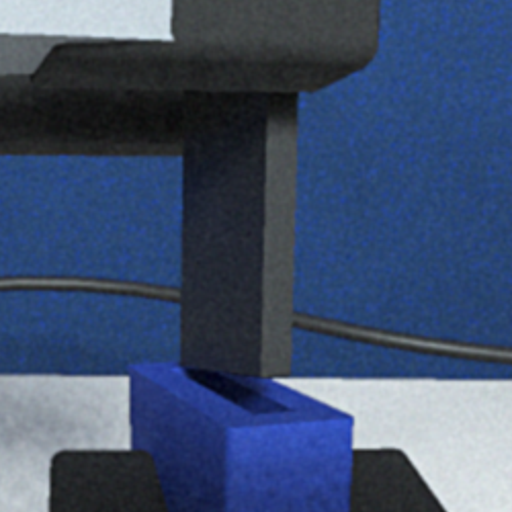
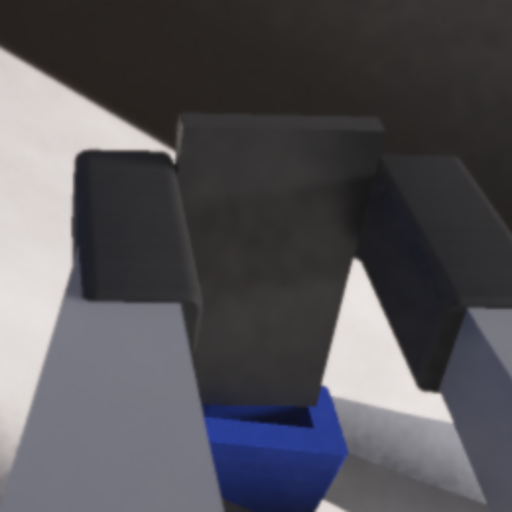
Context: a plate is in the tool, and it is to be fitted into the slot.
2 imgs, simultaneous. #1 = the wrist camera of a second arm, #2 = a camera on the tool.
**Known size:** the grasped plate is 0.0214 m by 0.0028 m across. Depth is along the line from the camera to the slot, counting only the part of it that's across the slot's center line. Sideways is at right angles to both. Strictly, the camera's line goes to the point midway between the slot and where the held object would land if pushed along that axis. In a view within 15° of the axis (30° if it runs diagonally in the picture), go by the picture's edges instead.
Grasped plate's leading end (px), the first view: (229, 372)
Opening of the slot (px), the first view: (226, 387)
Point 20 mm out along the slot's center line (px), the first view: (229, 180)
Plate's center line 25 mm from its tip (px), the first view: (234, 112)
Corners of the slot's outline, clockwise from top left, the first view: (170, 368), (204, 365), (295, 411), (253, 414)
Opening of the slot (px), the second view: (228, 407)
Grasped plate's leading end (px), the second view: (231, 398)
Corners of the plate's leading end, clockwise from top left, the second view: (148, 389), (311, 391), (316, 407), (150, 405)
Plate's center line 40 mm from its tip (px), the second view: (279, 133)
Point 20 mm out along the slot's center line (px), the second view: (273, 297)
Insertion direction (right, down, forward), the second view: [-0.16, 0.80, 0.57]
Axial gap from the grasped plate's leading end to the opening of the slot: 1.6 mm
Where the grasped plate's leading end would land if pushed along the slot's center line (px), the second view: (228, 406)
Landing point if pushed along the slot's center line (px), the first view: (228, 387)
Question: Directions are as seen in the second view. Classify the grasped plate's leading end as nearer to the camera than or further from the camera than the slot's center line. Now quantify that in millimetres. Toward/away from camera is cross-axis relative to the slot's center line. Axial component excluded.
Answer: Further, 0.3 mm
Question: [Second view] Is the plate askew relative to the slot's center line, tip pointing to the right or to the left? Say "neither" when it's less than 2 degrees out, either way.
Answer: Right
